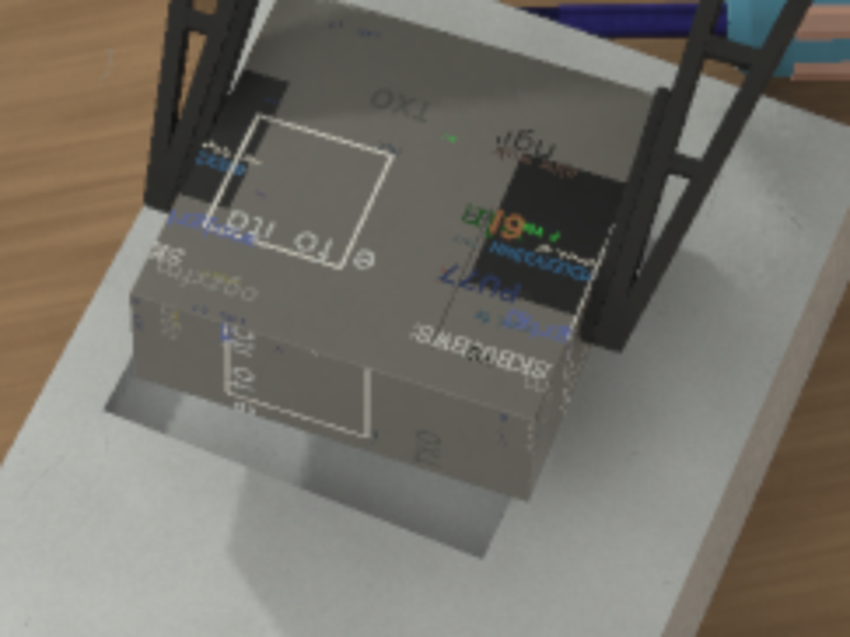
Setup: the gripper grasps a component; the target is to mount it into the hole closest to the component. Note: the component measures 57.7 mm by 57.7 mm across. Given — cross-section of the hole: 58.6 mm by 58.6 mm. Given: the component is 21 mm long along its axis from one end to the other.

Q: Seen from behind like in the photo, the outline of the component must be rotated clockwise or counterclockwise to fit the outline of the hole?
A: clockwise
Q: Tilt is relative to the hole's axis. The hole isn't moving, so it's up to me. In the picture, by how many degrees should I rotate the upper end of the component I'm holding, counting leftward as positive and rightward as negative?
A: 3°
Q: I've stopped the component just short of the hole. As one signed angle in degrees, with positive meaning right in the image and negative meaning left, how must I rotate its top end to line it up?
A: -3°
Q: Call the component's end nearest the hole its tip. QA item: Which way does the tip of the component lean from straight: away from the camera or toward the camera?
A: The tip leans 6° toward the camera.
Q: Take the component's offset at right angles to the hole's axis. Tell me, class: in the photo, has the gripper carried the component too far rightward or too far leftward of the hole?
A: It has carried it too far rightward.
